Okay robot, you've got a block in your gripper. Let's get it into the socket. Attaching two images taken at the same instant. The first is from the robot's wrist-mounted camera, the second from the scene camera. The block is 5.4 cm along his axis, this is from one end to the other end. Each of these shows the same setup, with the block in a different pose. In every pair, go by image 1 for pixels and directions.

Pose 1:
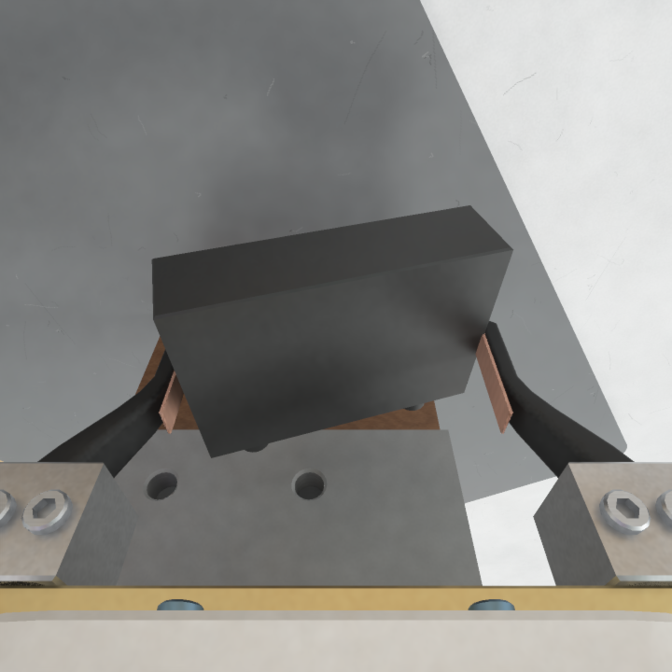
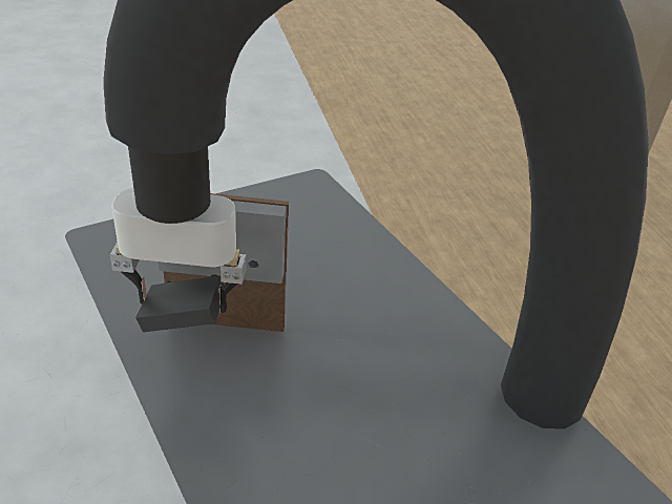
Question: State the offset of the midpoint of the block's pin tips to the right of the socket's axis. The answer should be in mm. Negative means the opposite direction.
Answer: 30.1
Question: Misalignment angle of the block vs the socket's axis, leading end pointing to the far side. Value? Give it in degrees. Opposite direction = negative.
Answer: 3
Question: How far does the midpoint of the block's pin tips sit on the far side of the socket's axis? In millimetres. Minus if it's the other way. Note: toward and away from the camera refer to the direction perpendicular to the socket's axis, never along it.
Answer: 0.1
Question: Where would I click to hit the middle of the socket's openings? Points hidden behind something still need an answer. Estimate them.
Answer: (235,484)
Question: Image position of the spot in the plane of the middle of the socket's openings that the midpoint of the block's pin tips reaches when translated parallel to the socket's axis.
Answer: (335,464)
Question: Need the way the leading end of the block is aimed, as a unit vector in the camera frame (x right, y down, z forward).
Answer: [0.00, 0.69, 0.72]

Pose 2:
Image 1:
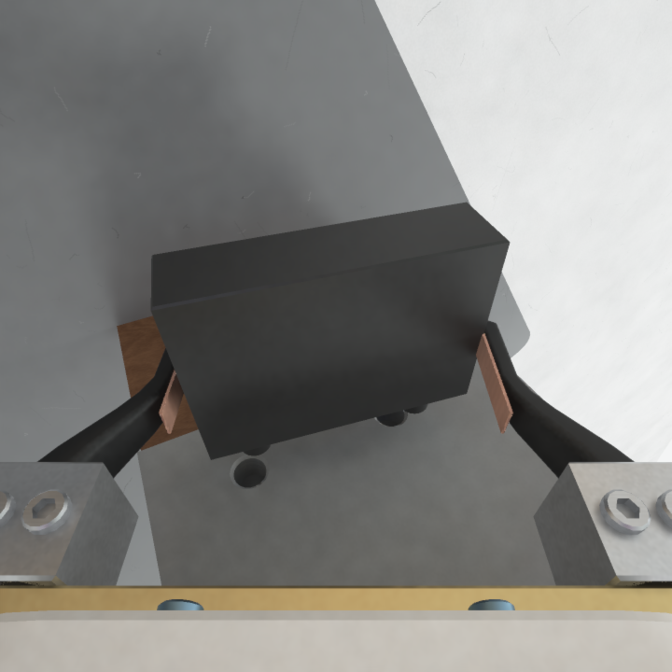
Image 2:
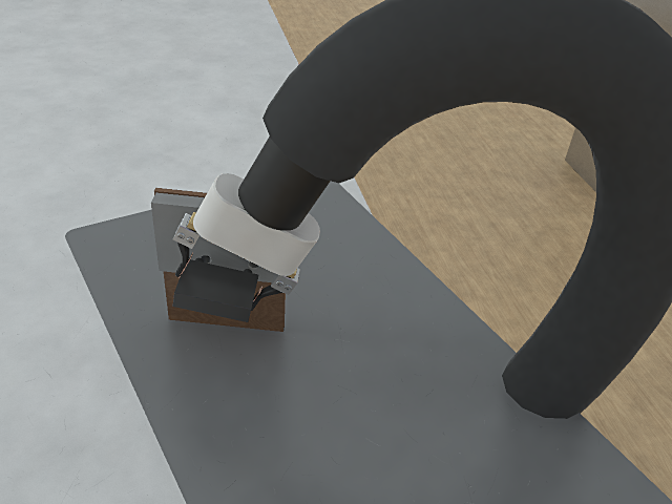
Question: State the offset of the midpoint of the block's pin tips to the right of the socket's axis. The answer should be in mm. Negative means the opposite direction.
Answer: 3.8
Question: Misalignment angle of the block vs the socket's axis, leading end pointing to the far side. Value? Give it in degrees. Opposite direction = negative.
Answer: 0
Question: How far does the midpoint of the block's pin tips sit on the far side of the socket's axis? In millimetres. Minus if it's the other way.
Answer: -0.7
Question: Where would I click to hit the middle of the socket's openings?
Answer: (323,440)
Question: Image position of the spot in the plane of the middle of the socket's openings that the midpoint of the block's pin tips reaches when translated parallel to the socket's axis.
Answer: (337,442)
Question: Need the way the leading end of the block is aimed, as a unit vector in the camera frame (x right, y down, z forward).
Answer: [0.02, 0.72, 0.69]

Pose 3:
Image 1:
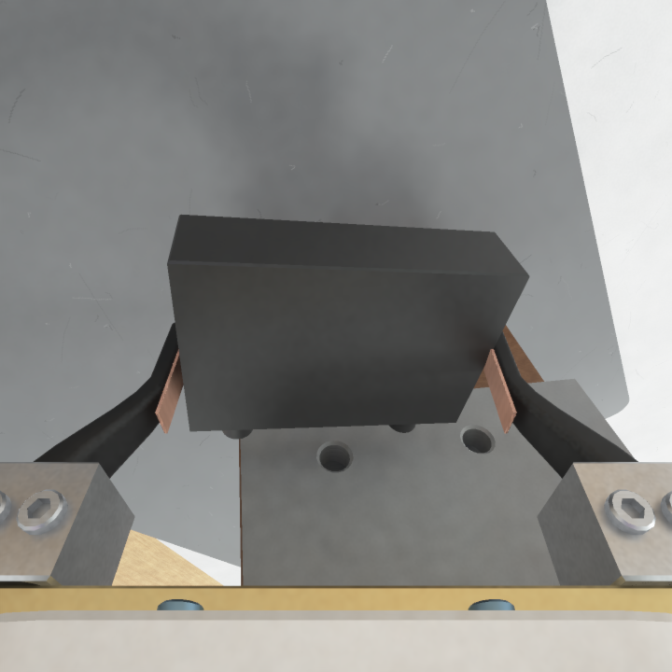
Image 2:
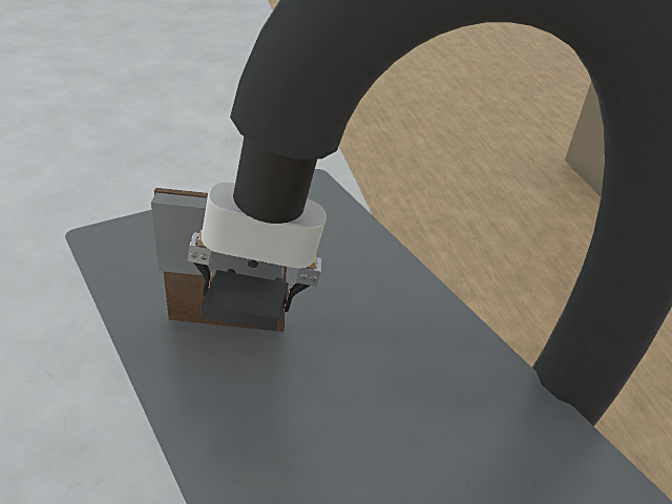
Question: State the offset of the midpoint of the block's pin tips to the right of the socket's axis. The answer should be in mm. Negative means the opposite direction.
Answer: -24.5
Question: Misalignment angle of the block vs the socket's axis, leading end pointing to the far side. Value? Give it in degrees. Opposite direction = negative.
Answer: -2
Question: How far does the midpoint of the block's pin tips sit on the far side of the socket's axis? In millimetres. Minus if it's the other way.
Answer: -7.9
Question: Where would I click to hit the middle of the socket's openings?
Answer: (408,447)
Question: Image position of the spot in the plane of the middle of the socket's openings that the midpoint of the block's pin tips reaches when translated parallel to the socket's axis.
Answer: (320,453)
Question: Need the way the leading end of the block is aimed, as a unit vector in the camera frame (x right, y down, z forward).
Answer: [-0.13, 0.74, 0.66]

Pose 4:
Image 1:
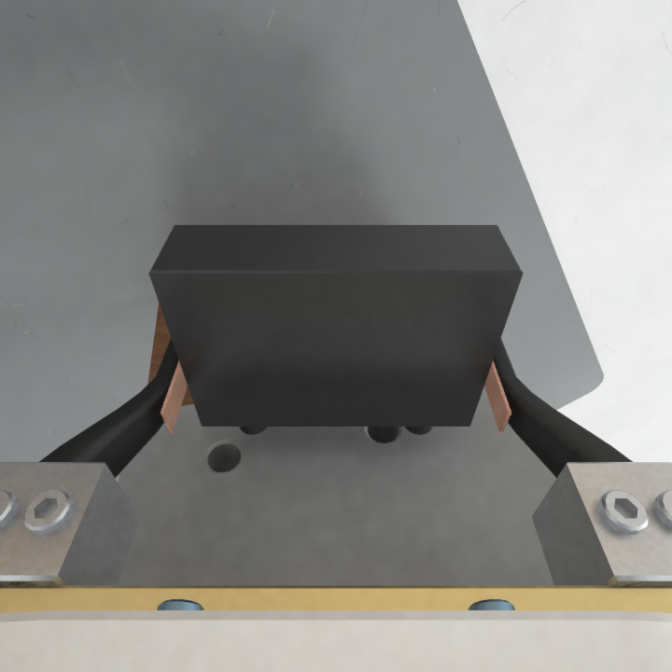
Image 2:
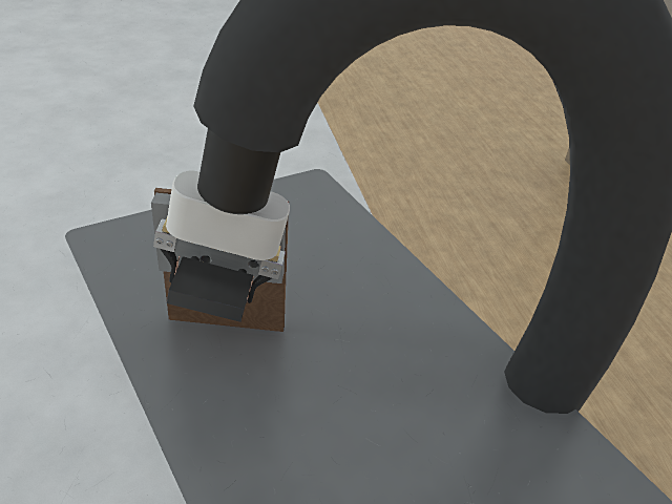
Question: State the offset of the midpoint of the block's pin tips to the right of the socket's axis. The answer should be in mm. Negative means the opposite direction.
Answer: 8.4
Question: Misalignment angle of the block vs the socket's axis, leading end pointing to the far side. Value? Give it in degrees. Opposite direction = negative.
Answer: 0
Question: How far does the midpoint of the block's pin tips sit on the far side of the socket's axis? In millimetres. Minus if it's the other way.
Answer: 1.7
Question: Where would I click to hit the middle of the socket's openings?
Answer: (305,441)
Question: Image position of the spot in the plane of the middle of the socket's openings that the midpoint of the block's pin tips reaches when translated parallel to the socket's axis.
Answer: (336,434)
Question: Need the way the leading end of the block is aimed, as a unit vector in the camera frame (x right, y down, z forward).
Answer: [0.00, 0.73, 0.68]
